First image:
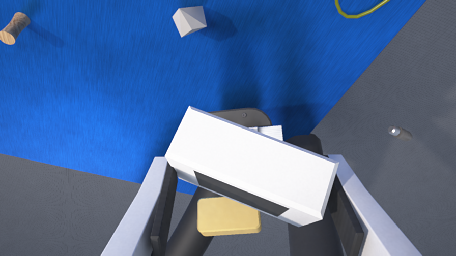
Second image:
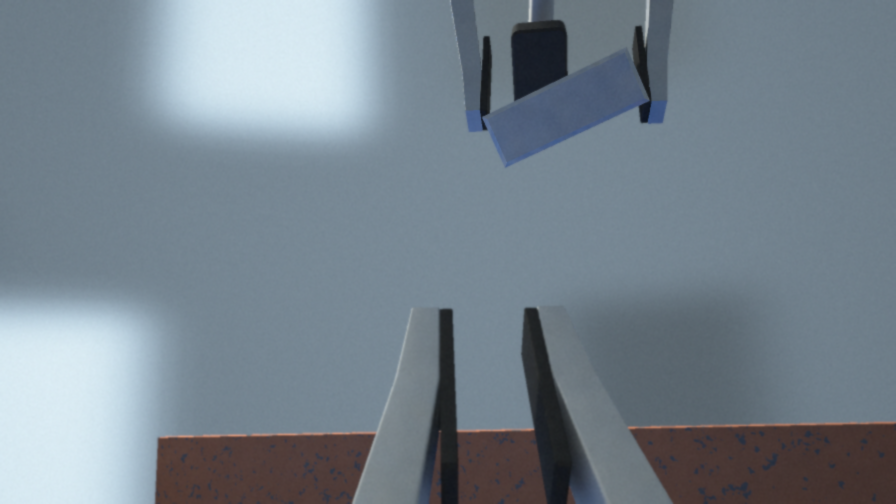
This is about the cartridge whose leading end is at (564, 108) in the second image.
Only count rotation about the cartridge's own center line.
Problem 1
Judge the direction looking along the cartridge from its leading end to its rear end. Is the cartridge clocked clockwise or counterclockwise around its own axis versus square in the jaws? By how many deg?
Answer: Counterclockwise, 23°

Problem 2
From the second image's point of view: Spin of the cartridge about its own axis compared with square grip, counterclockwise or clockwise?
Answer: Counterclockwise

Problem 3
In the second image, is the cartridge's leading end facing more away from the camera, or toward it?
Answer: Toward

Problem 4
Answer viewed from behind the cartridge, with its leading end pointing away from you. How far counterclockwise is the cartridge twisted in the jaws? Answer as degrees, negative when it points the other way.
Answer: -23

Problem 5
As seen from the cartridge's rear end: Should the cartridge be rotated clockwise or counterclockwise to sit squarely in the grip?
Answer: Counterclockwise
